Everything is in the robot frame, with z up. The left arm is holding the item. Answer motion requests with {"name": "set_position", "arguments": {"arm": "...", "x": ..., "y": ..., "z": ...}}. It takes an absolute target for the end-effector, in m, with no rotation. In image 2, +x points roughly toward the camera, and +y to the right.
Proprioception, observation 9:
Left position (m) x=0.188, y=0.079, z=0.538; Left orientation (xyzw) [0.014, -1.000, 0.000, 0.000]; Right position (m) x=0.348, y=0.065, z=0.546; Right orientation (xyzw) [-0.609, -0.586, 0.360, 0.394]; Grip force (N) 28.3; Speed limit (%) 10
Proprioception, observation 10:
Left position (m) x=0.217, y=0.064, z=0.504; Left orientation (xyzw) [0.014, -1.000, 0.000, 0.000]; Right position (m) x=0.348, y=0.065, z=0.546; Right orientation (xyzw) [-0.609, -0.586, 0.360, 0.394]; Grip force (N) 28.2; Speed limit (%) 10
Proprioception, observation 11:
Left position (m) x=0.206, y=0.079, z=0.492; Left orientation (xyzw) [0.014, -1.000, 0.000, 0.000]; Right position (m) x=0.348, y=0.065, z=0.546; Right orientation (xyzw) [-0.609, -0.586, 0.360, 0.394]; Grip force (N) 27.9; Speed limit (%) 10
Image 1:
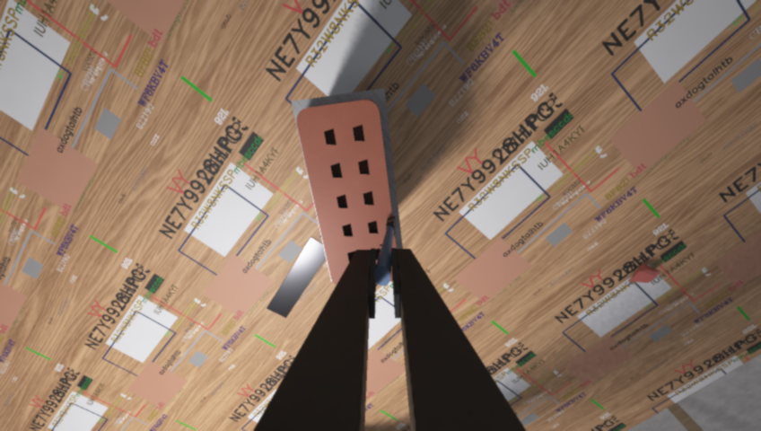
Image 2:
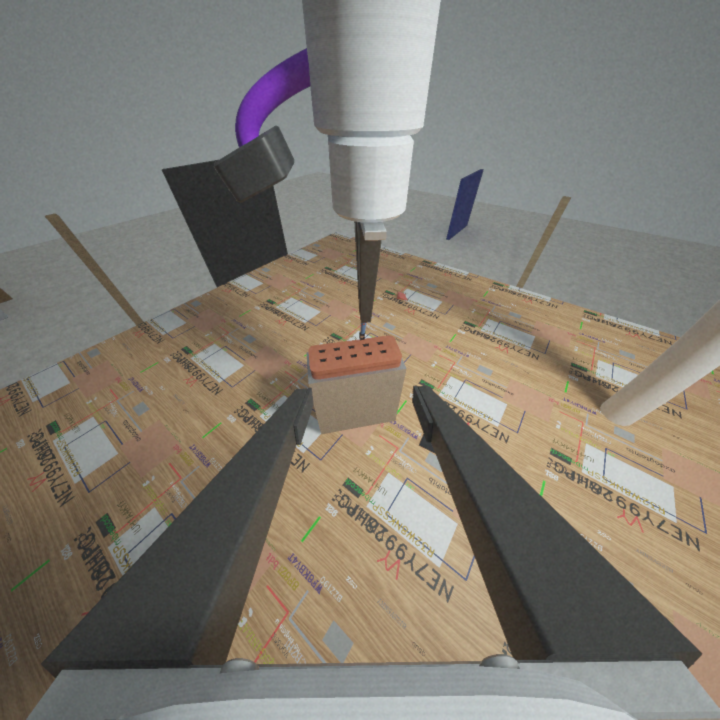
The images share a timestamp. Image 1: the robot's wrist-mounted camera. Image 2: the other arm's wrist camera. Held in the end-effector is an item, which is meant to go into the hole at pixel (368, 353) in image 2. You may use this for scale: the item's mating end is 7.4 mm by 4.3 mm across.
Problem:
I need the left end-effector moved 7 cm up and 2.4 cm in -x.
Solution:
{"name": "set_position", "arguments": {"arm": "left", "x": 0.182, "y": 0.079, "z": 0.562}}

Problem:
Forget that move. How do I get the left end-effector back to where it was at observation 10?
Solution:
{"name": "set_position", "arguments": {"arm": "left", "x": 0.217, "y": 0.064, "z": 0.504}}
